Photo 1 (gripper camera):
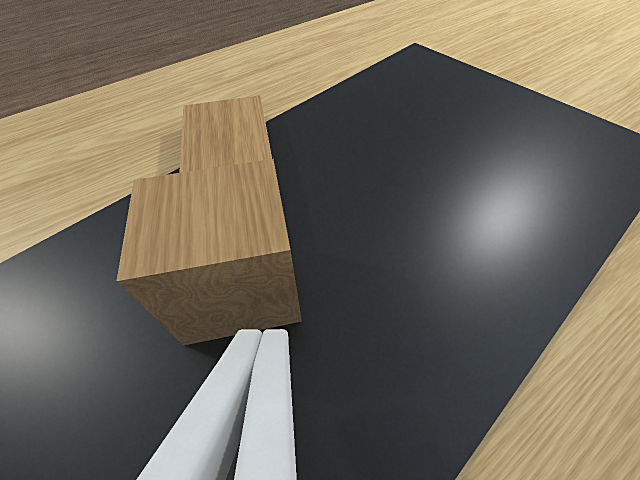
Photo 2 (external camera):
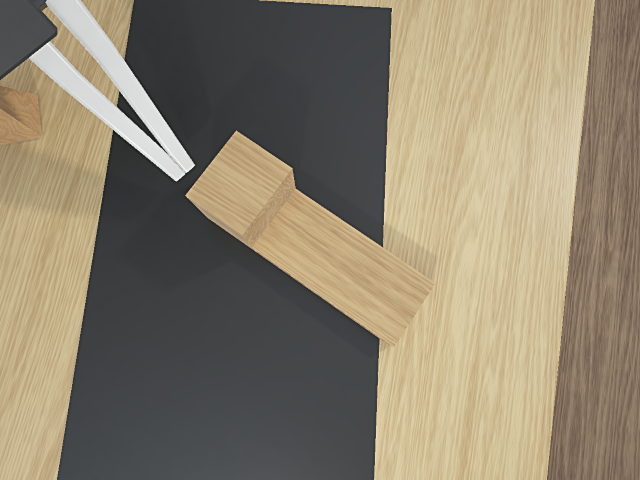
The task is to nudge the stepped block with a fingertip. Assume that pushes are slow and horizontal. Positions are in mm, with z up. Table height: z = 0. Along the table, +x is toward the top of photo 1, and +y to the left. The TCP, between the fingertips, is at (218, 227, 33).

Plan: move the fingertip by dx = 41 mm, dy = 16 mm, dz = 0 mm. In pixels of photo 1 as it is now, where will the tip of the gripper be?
(234, 248)

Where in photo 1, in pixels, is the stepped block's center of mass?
(227, 210)

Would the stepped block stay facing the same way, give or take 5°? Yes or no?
Yes

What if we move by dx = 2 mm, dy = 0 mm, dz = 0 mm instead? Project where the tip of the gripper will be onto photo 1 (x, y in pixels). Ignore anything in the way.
(264, 344)

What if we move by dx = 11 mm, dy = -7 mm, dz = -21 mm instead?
(291, 338)
